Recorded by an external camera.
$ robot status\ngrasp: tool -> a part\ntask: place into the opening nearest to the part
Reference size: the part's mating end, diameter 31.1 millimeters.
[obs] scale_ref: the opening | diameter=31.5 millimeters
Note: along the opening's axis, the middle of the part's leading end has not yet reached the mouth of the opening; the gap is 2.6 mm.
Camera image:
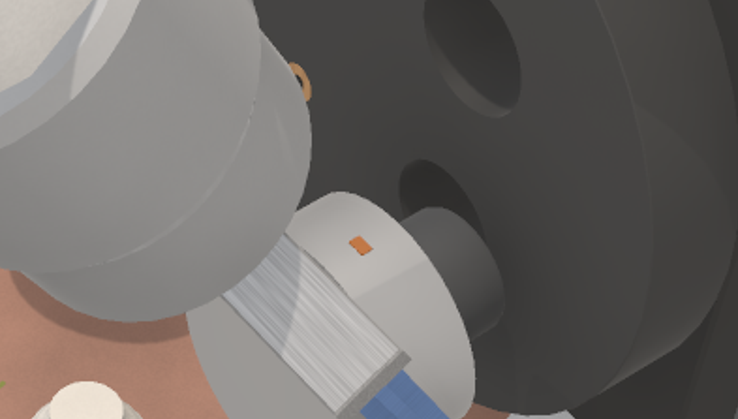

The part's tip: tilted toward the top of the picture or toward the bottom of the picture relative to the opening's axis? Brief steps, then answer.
Tip at (461, 265)
50 mm back along its center line: (286, 370)
If it were straight, that would be at (284, 363)
The difference has a component of 7.9 px toward the bottom of the picture
At about 4.62 px/mm, that's 7.9 / 4.62 = 1.7 mm
Its rear end leans asin(1.7 / 50) = 2° that way, so its tip points toward the top of the picture
Final answer: up
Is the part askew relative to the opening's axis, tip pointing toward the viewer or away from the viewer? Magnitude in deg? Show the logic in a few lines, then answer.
Tip at (461, 265)
50 mm back along its center line: (286, 370)
If it were straight, that would be at (284, 363)
The difference has a component of 2.0 px away from the viewer
At about 1.9 px/mm, that's 2.0 / 1.9 = 1.1 mm
Its rear end leans asin(1.1 / 50) = 1° that way, so its tip points toward the viewer
Final answer: 1 deg toward
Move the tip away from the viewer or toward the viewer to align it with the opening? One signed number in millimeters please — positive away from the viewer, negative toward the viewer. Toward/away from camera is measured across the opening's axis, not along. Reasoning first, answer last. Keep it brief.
Tip at (461, 265), opening at (442, 222)
Gap along the axis ≈ 2.6 mm
Pushed straight in, it lands at (470, 261)
Its miss has a component of 6.5 px toward the viewer
Scale that way ≈ 2.18 px/mm
Offset = 6.5 / 2.18 = 3.0 mm
Final answer: 3.0
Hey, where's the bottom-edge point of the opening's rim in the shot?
(475, 283)
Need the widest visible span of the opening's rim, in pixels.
138
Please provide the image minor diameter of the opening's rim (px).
68
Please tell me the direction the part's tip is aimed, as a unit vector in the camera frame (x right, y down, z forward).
[0.79, -0.47, 0.40]
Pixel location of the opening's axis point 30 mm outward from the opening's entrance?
(338, 278)
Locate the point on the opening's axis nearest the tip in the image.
(433, 227)
